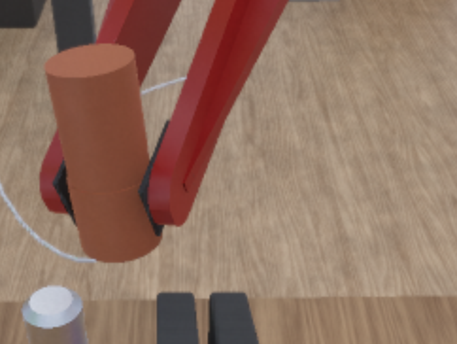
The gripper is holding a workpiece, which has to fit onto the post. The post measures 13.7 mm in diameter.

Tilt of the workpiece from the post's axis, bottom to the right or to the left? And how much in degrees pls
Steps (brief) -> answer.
Bottom at [122, 239]
30 mm back along its center line: [99, 113]
If it were straight, that would be at [111, 118]
The difference has a component of 10.9 px to the left
At about 5.14 px/mm, that's 10.9 / 5.14 = 2.1 mm
Its upper end leans asin(2.1 / 30) = 4° that way, so its bottom points to the right
=> Right, 4°
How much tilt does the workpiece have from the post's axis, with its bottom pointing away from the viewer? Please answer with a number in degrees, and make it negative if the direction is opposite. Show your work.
If it were straight, the workpiece would be seen about 52° from end-on
It's seen about 57° from end-on
Its upper end leans 57 - 52 = 5° away from the viewer, so its bottom points toward the viewer
=> -5
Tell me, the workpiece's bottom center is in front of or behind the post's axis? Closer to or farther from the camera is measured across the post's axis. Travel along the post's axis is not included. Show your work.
Bottom at [122, 239], post at [51, 300]
Gap along the axis ≈ 12.8 mm
Pushed straight on, it lands at [126, 283]
Its miss has a component of 6.6 px away from the viewer
Scale that way ≈ 2.9 px/mm
Offset = 6.6 / 2.9 = 2.3 mm
=> Behind
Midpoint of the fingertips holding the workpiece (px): [106, 211]
